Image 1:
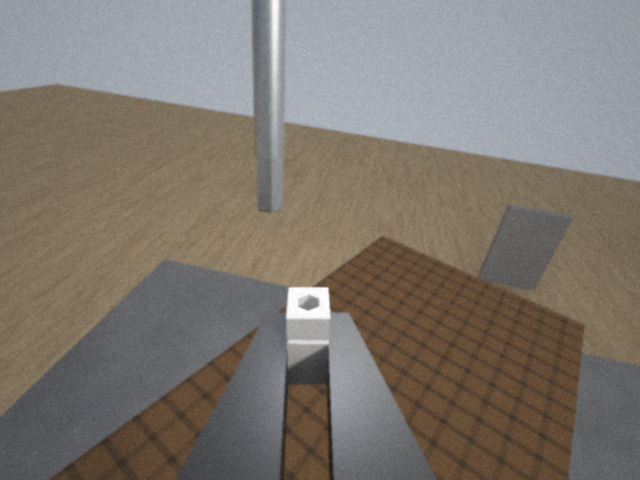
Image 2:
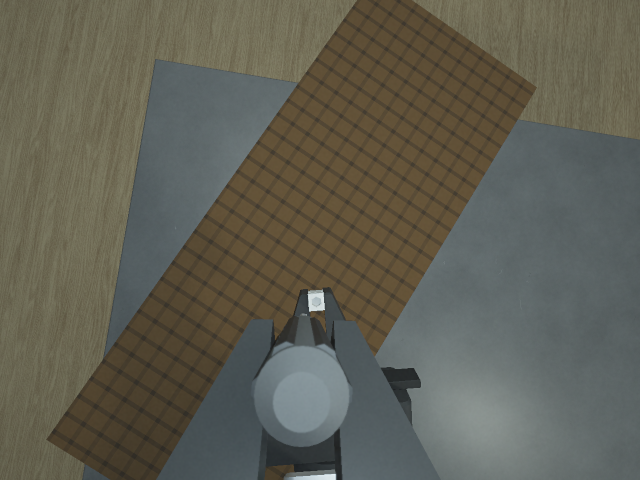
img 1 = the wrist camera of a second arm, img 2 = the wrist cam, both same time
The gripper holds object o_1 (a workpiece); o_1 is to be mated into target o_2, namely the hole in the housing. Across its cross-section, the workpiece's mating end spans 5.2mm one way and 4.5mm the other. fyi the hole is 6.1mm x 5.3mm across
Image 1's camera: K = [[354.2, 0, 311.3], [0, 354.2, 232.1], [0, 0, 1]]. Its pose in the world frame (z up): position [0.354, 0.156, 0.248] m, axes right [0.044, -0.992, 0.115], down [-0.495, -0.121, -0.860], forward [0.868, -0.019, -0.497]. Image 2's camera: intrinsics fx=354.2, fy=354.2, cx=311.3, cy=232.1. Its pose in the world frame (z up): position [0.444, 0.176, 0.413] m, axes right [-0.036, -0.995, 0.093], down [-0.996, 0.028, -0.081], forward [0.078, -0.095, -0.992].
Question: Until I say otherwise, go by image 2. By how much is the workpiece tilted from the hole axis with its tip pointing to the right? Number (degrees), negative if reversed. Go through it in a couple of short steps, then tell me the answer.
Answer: Tip at (303, 317)
50 mm back along its center line: (303, 327)
If it were straight, that would be at (299, 337)
The difference has a component of 4.0 px to the right
At about 2.48 px/mm, that's 4.0 / 2.48 = 1.6 mm
Its tail end leans asin(1.6 / 50) = 2° that way, so its tip points to the left
Answer: -2
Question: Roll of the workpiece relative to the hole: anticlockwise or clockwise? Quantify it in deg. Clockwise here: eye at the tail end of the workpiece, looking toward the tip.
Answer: Anticlockwise, 14°
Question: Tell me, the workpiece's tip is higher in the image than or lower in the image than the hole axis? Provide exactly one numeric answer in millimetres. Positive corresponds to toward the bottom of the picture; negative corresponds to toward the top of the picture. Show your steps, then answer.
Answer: Tip at (303, 317), hole at (316, 302)
Gap along the axis ≈ 26.5 mm
Pushed straight in, it lands at (304, 310)
Its miss has a component of 8.8 px toward the bottom of the picture
Scale that way ≈ 1.64 px/mm
Offset = 8.8 / 1.64 = 5.4 mm
Answer: 5.4
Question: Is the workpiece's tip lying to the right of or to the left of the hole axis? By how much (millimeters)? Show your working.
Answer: Tip at (303, 317), hole at (316, 302)
Gap along the axis ≈ 26.5 mm
Pushed straight in, it lands at (304, 310)
Its miss has a component of 11.4 px to the left
Scale that way ≈ 1.62 px/mm
Offset = 11.4 / 1.62 = 7.0 mm
Answer: Left, 7.0 mm
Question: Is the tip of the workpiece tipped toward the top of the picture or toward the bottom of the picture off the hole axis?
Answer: Down
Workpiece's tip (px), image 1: (269, 208)
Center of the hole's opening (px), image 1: (308, 301)
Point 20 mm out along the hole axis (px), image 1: (308, 226)
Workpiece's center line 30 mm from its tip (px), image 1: (268, 23)
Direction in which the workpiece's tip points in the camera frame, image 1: [-0.05, 0.90, 0.43]
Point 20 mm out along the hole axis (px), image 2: (316, 306)
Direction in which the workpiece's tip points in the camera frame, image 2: [-0.02, 0.16, 0.99]
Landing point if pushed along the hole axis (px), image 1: (274, 314)
